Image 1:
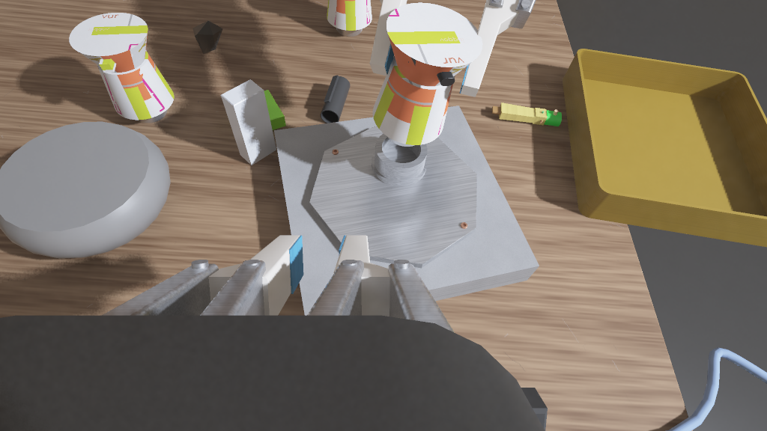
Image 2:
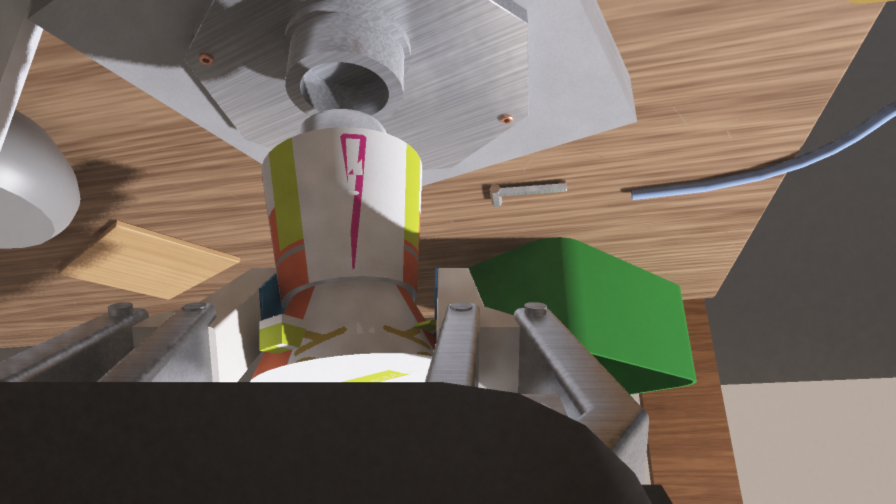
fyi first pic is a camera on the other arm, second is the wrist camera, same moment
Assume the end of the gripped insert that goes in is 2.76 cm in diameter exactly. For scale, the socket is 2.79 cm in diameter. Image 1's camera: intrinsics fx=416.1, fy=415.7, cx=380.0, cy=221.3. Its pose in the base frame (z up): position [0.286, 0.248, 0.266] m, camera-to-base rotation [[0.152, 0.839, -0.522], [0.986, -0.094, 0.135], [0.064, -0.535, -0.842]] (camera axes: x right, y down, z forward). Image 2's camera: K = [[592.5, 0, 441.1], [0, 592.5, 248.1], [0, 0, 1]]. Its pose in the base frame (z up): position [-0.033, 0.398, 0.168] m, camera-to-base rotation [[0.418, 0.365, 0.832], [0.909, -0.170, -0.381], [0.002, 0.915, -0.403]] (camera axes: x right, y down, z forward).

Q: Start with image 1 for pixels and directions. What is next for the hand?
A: Tilt the gripped insert's back end 6 degrees to the left, pivoting on its leading end. Then push it straight in.
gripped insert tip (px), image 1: (403,131)
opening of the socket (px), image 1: (401,148)
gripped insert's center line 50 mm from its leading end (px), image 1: (422,71)
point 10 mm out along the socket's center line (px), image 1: (403,138)
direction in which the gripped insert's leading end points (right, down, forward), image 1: [-0.17, 0.50, 0.85]
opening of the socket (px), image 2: (345,92)
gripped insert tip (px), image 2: (341,135)
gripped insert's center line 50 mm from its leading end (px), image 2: (349,288)
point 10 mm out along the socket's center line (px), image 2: (342,118)
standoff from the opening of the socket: 16.2 mm
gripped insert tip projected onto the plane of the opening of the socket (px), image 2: (344,92)
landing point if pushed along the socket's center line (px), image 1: (401,148)
